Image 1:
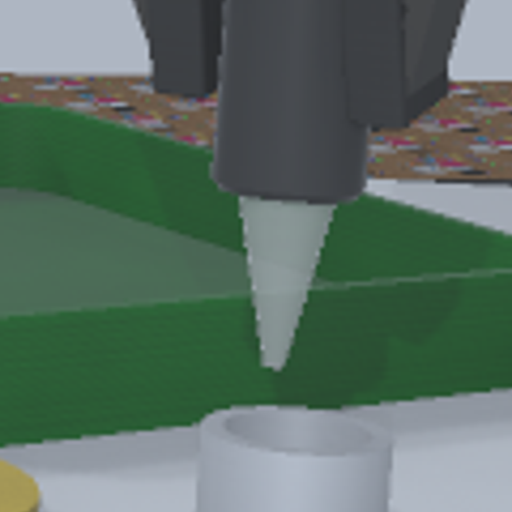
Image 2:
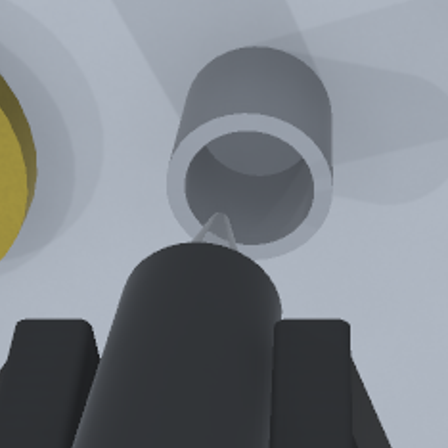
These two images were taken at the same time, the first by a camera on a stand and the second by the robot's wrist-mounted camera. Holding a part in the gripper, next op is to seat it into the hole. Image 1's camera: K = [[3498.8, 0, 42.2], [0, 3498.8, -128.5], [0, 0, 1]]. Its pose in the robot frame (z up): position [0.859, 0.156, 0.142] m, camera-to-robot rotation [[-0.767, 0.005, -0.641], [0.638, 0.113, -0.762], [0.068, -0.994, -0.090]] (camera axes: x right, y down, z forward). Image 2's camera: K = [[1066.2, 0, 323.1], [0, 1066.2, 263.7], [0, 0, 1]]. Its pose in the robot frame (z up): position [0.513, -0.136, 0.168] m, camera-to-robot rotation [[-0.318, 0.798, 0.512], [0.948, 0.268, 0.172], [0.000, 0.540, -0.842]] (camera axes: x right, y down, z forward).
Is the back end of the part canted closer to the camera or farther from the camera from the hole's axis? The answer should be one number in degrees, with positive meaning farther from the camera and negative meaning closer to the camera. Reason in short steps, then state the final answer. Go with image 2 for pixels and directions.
If it were straight, the part would be seen about 31° from end-on
It's seen about 29° from end-on
Its back end leans 31 - 29 = 2° closer to the camera, so its tip points farther from the camera
Final answer: -2

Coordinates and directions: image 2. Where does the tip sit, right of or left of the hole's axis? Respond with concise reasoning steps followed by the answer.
Tip at (219, 220), hole at (249, 189)
Gap along the axis ≈ 7.0 mm
Pushed straight in, it lands at (224, 193)
Its miss has a component of 24.6 px left
Scale that way ≈ 7.58 px/mm
Offset = 24.6 / 7.58 = 3.2 mm
Final answer: Left

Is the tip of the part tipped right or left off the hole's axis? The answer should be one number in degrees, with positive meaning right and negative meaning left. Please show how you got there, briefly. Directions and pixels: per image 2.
Tip at (219, 220)
30 mm back along its center line: (192, 359)
If it were straight, that would be at (196, 367)
The difference has a component of 4.7 px left
At about 9.75 px/mm, that's 4.7 / 9.75 = 0.5 mm
Its back end leans asin(0.5 / 30) = 1° that way, so its tip points right
Final answer: 1

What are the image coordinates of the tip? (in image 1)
(273, 366)

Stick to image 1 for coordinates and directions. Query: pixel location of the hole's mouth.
(297, 430)

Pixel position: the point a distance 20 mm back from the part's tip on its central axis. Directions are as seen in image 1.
(287, 193)

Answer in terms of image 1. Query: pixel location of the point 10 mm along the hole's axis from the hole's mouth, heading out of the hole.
(304, 344)

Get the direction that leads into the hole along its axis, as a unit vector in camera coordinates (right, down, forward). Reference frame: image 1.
[-0.07, 0.99, 0.09]

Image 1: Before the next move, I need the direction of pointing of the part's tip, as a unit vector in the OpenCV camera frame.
[-0.08, 1.00, 0.06]

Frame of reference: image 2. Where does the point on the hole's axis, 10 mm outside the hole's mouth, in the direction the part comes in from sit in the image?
(244, 228)

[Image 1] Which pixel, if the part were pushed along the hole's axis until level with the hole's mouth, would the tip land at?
(269, 425)
